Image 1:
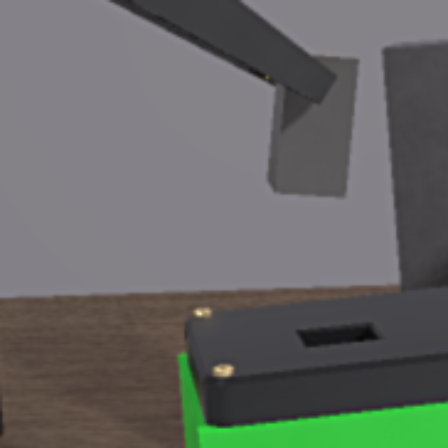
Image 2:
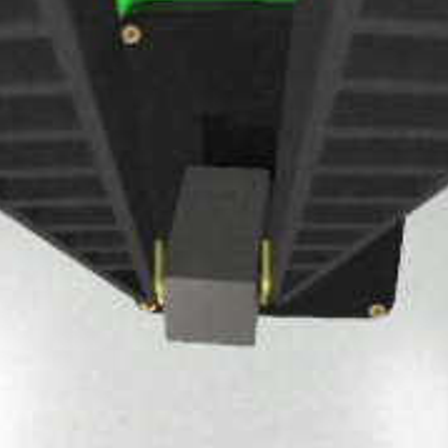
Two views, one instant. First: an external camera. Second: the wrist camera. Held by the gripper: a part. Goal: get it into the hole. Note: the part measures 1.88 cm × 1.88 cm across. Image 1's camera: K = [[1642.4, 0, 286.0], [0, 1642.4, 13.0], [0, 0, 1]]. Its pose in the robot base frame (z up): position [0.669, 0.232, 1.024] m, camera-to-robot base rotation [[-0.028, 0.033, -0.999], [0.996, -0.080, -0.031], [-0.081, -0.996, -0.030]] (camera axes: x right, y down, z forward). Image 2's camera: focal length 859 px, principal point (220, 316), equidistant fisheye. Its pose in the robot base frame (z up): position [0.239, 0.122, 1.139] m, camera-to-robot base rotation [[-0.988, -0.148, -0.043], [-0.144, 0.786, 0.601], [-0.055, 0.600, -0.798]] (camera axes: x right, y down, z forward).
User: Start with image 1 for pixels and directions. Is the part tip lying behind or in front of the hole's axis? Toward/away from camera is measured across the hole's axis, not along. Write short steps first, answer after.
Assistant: Image 1: tip at (305, 189), hole at (339, 334)
Image 2: tip at (228, 199), hole at (239, 149)
Let g be the gap along the axis, d the offset away from image 1's camera, and s the offset to the right in image 1
s ≈ -5.9 mm
In image 1 it looks 38.7 mm out along the axis: 0.97 g + 0.22 d = 38.7
In image 2 it looks -1.6 mm across the axis (right is positive): 1.0 d - 0.06 s = -1.6
Solving: g = 40.3 mm, d = -2.0 mm
Answer: In front
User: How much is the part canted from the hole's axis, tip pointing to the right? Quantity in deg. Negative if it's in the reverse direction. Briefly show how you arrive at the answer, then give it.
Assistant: Tip at (305, 189)
30 mm back along its center line: (316, 77)
If it were straight, that would be at (296, 77)
The difference has a component of 19.5 px to the right
At about 3.76 px/mm, that's 19.5 / 3.76 = 5.2 mm
Its back end leans asin(5.2 / 30) = 10° that way, so its tip points to the left
Answer: -10
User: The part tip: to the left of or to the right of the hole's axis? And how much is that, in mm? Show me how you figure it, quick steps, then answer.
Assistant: Tip at (305, 189), hole at (339, 334)
Gap along the axis ≈ 40.2 mm
Pushed straight in, it lands at (317, 338)
Its miss has a component of 22.1 px to the left
Scale that way ≈ 3.73 px/mm
Offset = 22.1 / 3.73 = 5.9 mm
Answer: Left, 5.9 mm
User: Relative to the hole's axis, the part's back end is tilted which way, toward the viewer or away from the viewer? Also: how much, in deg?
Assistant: Toward, 2°
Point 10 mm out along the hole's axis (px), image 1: (336, 297)
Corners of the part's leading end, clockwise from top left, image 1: (266, 180), (334, 184), (345, 198), (274, 193)
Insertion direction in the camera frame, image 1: [0.08, 1.00, 0.03]
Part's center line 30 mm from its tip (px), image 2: (212, 289)
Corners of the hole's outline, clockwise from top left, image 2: (203, 116), (276, 117), (274, 181), (205, 179)
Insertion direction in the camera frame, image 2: [0.06, -0.60, 0.80]
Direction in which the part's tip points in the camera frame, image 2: [0.12, -0.72, 0.68]
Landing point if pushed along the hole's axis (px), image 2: (235, 129)
